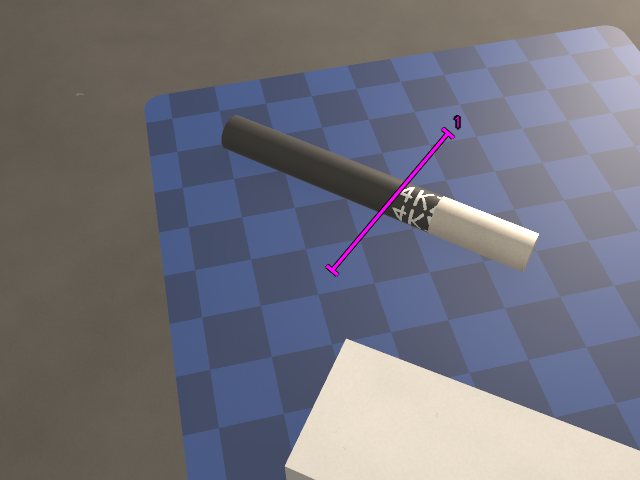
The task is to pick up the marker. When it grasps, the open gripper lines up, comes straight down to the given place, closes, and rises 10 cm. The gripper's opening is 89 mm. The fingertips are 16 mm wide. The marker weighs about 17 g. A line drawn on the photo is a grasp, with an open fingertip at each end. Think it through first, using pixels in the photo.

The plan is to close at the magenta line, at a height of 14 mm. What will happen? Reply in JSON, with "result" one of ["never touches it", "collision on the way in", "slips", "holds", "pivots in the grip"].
Open fingertips: (332, 270) and (447, 133)
Way in: clear.
The fingers overlap it by 2 mm from their tips.
They meet a corner or a slope.
That's too steep for friction to hold.
Answer: {"result": "slips"}
